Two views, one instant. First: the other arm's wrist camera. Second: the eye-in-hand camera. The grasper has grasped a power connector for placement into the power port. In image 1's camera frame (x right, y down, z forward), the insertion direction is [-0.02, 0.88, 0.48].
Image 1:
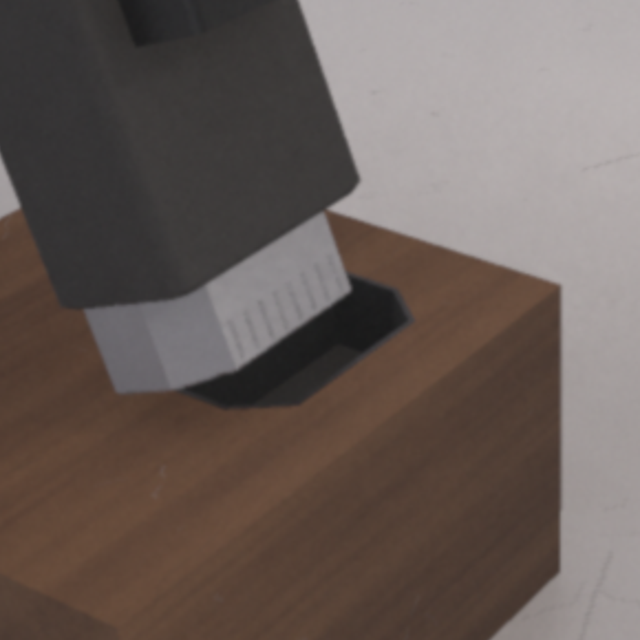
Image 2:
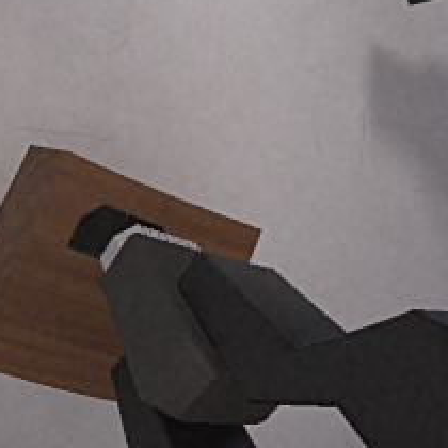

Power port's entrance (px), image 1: x=303, y=342
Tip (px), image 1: x=250, y=333
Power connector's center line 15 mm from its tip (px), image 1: x=189, y=170
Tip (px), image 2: x=154, y=252
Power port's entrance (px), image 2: x=123, y=239
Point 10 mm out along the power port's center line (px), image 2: x=143, y=248
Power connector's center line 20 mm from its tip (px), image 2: x=183, y=304
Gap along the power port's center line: 4 mm
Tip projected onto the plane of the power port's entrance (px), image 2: x=146, y=248
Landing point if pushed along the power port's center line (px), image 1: x=253, y=374
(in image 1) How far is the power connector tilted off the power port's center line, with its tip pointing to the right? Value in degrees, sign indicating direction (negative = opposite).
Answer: 15
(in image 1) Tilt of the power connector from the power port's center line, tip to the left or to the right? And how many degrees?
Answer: 15° right
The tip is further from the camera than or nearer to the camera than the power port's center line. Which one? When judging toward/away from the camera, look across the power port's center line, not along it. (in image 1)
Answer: Nearer
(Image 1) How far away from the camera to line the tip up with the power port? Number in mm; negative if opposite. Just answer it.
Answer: 5
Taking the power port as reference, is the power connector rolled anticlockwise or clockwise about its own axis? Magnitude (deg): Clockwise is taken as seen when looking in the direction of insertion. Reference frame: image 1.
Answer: 3° anticlockwise
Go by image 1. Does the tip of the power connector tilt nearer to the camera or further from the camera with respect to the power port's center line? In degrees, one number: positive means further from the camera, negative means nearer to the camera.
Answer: -15
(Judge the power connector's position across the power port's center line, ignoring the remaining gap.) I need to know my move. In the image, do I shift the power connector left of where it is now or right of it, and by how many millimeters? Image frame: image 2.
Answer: Left of it, 6 mm
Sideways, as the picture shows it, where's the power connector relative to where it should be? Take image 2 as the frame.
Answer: Too far right
